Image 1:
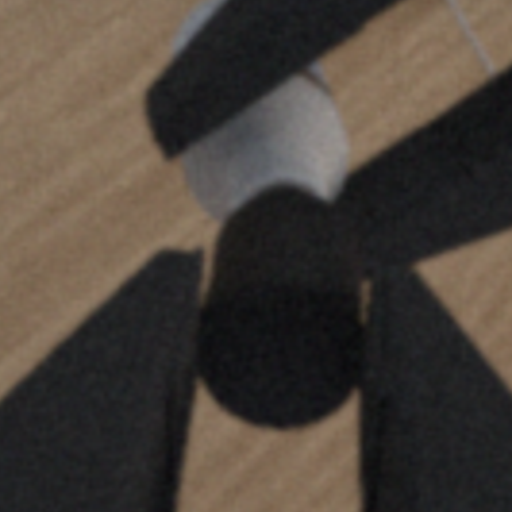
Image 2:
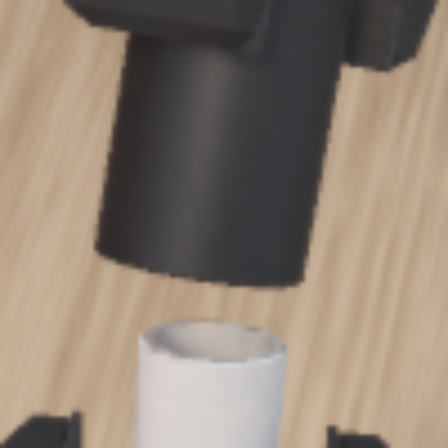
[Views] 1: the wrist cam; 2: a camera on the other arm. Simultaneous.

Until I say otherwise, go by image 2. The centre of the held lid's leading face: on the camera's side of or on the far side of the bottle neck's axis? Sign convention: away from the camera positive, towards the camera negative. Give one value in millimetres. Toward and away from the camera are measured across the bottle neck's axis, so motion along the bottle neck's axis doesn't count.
+1.1
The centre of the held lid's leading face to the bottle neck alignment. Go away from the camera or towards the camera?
Towards
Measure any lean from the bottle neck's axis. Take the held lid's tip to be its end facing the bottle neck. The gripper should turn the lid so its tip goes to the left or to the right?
So the tip goes to the right.
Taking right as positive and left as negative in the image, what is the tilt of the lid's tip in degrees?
-5°
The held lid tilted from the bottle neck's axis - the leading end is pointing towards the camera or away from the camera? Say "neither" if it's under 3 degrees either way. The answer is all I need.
Towards
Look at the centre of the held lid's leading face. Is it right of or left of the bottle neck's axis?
Left
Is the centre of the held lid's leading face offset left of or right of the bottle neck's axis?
Left
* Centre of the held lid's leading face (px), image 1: (287, 258)
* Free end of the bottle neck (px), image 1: (282, 221)
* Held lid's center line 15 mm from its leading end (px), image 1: (283, 313)
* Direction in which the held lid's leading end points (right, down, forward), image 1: [-0.04, -0.51, 0.86]
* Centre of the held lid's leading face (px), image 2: (198, 265)
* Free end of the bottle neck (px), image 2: (213, 340)
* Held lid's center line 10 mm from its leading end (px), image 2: (217, 149)
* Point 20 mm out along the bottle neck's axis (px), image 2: (231, 108)
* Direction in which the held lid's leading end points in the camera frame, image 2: [-0.17, 0.94, 0.30]
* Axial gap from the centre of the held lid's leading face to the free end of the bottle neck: 6.2 mm
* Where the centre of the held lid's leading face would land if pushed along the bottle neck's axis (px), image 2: (193, 335)
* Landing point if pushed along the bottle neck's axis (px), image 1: (282, 237)
